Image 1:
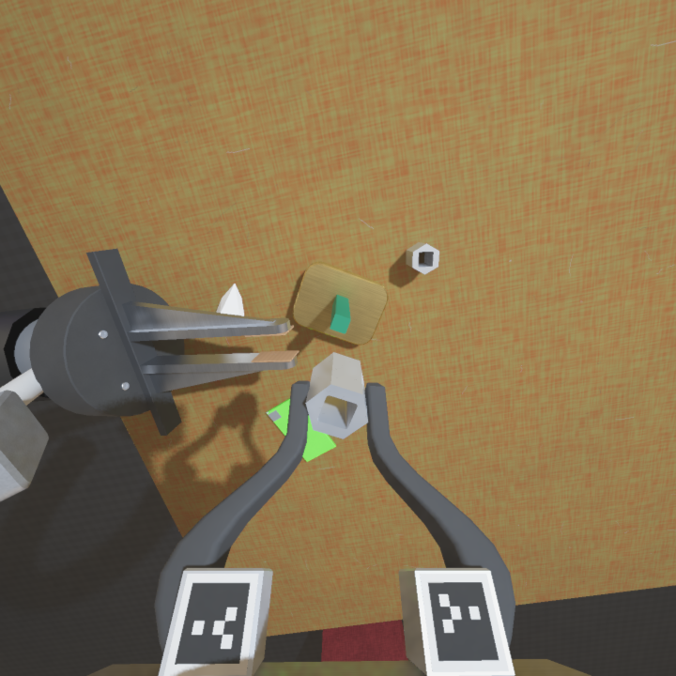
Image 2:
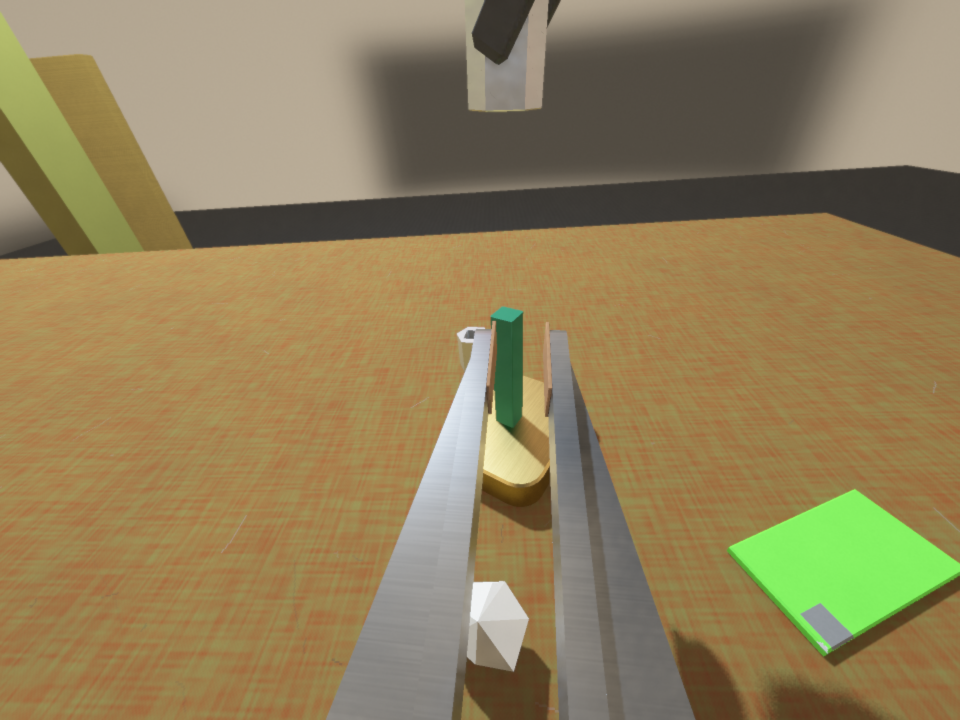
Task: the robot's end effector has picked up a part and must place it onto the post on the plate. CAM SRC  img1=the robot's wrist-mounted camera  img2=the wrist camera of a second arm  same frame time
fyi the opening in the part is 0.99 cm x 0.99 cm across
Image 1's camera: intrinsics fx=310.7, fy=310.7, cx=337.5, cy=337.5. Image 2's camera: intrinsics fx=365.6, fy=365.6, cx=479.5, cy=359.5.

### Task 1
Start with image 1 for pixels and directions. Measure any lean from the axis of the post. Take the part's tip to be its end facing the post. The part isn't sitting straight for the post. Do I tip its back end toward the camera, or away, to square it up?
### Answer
Toward

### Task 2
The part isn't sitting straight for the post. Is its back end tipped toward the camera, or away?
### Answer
Away

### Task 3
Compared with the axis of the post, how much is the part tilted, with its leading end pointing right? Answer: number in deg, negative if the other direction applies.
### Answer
+1

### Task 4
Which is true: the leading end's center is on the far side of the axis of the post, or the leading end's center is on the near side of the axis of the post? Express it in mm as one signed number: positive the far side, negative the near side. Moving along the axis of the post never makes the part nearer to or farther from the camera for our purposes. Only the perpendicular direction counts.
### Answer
+0.9

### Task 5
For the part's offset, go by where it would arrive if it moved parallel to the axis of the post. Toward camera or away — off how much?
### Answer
0.9 mm away from the camera.
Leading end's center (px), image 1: [338, 376]
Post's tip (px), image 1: [340, 324]
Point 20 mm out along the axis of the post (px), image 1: [340, 335]
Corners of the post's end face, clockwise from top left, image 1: [335, 313], [351, 319], [345, 334], [329, 328]
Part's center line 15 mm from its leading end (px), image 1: [337, 398]
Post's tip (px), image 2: [506, 313]
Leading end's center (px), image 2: [504, 109]
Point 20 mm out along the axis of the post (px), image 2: [505, 262]
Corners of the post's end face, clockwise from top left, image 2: [489, 316], [502, 306], [523, 311], [511, 322]
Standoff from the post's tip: 63.8 mm
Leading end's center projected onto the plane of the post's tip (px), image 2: [508, 314]
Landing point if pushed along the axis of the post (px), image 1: [339, 325]

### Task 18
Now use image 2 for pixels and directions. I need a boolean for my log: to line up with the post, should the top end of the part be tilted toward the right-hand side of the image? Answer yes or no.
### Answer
no

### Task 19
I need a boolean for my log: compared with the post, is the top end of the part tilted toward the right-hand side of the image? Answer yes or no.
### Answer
yes

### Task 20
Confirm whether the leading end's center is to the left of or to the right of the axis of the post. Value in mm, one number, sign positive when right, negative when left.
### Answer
+0.8

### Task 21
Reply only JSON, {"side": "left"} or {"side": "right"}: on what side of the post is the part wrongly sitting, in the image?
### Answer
{"side": "right"}
